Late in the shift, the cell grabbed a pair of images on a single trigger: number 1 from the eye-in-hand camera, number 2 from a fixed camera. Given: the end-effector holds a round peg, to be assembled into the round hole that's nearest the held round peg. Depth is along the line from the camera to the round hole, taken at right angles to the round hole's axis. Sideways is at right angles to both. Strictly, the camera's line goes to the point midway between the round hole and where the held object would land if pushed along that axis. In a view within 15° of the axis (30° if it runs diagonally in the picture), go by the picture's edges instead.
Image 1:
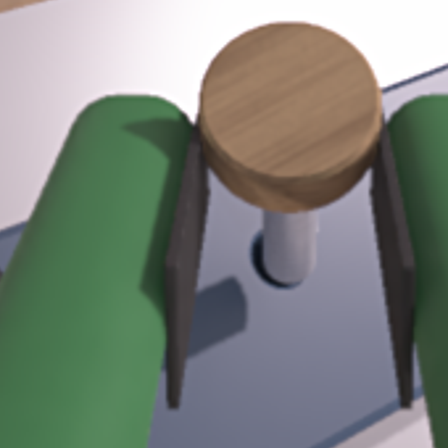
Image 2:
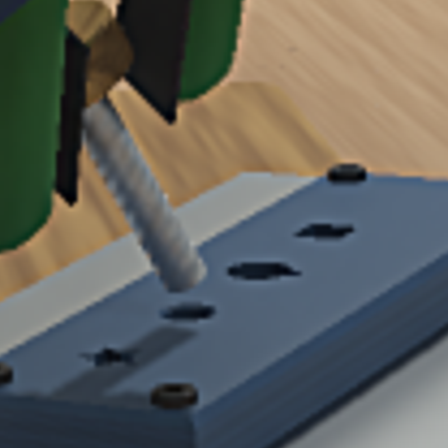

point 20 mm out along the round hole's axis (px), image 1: [368, 194]
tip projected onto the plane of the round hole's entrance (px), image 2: [187, 317]
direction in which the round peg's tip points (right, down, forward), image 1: [0.00, 0.55, 0.84]
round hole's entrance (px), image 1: [278, 257]
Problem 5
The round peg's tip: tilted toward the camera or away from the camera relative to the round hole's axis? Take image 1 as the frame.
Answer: away
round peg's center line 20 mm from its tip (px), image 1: [289, 184]
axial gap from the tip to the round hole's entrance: 0.005 m
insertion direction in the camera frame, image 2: [0.04, 0.96, 0.28]
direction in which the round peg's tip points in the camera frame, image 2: [0.45, 0.75, 0.48]
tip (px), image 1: [289, 258]
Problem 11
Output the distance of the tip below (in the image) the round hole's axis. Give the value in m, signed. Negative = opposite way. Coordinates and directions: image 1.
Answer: 0.001
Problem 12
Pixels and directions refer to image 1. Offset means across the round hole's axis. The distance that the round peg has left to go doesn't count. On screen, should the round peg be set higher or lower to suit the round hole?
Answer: higher
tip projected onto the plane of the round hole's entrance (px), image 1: [268, 273]
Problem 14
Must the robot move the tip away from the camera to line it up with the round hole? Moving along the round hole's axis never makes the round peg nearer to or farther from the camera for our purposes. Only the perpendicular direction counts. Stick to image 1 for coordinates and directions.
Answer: yes
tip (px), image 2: [186, 278]
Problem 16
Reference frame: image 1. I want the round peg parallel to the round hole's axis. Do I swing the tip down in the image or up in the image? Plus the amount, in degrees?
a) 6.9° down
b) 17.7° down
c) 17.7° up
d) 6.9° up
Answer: c
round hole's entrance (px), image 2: [187, 312]
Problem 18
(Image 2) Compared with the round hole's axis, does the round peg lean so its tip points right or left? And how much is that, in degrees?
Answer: right, 24.0°
